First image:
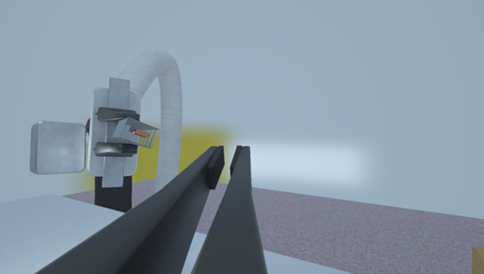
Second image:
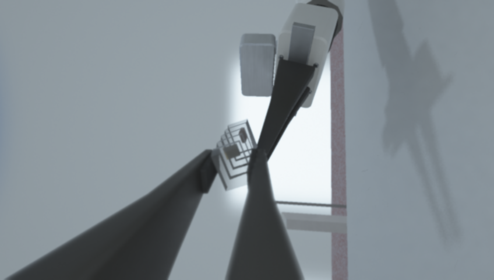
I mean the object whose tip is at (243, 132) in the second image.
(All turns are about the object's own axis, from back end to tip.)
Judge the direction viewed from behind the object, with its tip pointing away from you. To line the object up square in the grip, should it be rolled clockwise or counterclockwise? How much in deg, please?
Clockwise, 18°
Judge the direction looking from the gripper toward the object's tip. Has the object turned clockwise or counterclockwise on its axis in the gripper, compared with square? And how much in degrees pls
Counterclockwise, 18°
